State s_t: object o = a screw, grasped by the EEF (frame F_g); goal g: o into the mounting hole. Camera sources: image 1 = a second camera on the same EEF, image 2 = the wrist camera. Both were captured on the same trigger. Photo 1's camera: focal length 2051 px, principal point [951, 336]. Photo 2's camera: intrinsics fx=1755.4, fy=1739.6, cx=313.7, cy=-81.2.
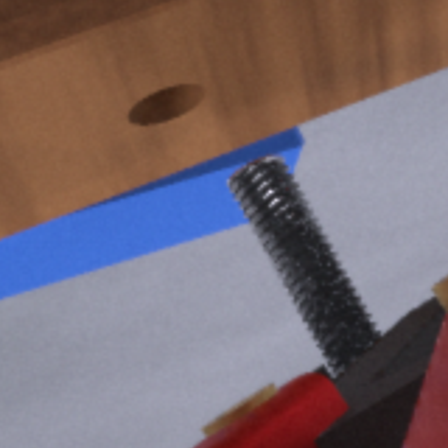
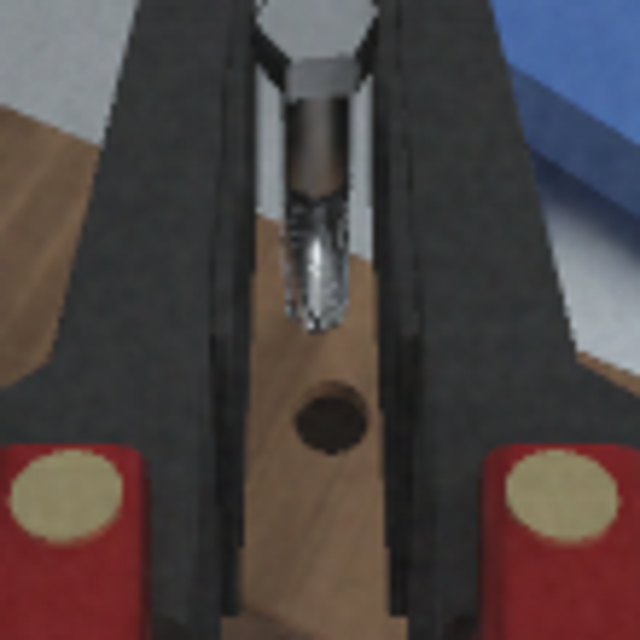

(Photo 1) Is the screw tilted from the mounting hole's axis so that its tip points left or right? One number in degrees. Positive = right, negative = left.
-3

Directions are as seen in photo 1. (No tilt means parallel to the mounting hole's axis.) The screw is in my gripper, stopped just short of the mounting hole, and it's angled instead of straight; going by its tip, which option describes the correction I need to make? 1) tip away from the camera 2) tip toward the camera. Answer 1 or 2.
1

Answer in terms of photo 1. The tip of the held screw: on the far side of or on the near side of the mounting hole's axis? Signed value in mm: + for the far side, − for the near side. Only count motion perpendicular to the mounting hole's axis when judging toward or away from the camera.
5.8

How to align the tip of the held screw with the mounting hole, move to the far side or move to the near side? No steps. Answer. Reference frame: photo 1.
Near side

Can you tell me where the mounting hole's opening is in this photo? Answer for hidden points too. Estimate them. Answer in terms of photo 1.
[167, 104]

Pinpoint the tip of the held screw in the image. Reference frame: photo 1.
[254, 169]

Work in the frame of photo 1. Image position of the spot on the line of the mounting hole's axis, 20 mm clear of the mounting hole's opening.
[276, 334]

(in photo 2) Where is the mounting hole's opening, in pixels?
[331, 416]

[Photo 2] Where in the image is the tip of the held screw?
[316, 307]

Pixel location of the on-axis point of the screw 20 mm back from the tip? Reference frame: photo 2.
[316, 159]

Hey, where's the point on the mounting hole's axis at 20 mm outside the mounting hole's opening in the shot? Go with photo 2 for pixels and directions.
[342, 301]

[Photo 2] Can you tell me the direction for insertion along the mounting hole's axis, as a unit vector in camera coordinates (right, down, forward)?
[-0.03, 0.63, 0.78]

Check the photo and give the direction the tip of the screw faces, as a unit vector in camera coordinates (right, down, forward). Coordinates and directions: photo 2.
[0.00, 0.68, 0.73]

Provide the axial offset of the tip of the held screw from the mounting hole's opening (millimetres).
5.3 mm

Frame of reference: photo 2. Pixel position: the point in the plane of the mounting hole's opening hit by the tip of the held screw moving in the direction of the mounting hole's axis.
[313, 336]

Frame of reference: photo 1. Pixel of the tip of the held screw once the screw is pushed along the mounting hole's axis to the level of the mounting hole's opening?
[227, 112]

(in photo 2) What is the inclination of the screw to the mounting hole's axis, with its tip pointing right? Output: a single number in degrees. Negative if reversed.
2

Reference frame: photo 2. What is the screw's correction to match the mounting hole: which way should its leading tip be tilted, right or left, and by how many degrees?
Left, 2 degrees
